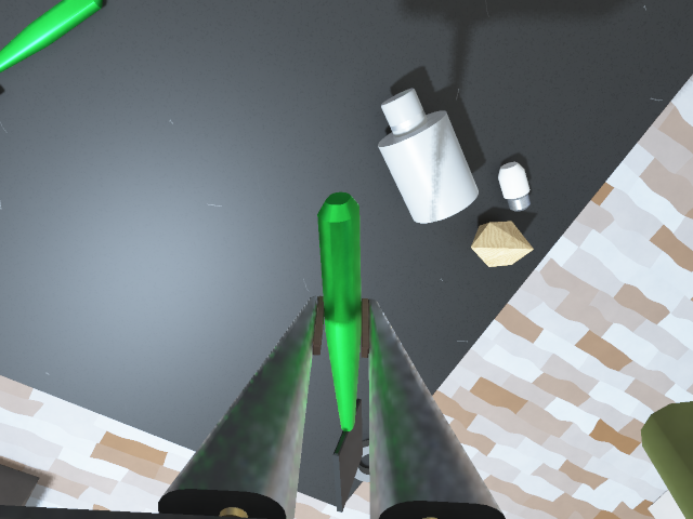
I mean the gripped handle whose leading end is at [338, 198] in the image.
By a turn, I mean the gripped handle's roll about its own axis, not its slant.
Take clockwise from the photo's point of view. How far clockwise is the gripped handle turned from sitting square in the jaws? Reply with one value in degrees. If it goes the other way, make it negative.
17
